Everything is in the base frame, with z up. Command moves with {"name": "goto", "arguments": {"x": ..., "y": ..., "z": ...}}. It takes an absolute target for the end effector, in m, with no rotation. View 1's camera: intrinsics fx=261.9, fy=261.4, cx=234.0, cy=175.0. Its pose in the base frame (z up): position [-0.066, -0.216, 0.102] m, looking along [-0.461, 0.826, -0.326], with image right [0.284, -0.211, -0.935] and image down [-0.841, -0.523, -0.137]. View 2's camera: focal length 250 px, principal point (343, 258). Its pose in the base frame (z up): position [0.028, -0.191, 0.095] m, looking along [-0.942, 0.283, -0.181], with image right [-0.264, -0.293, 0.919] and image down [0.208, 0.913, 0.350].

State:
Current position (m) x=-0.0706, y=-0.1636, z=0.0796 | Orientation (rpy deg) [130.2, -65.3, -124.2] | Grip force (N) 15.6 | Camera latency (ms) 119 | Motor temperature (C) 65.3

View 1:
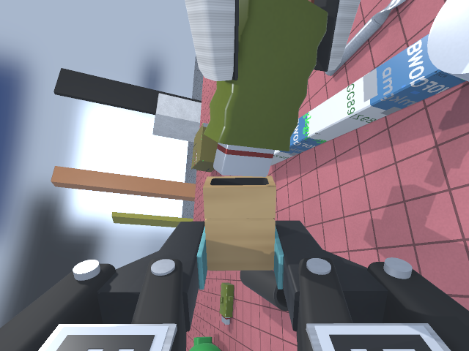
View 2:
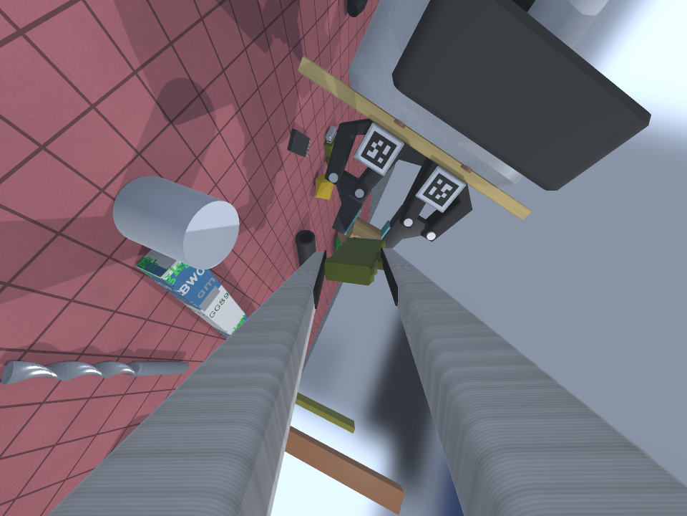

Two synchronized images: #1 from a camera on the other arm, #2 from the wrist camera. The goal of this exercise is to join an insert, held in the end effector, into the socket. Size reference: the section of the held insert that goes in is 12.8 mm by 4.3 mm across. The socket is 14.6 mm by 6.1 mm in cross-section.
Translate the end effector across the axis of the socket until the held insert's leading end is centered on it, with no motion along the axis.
{"name": "goto", "arguments": {"x": -0.0719, "y": -0.1578, "z": 0.0782}}
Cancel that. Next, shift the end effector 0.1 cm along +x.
{"name": "goto", "arguments": {"x": -0.0696, "y": -0.1636, "z": 0.0796}}
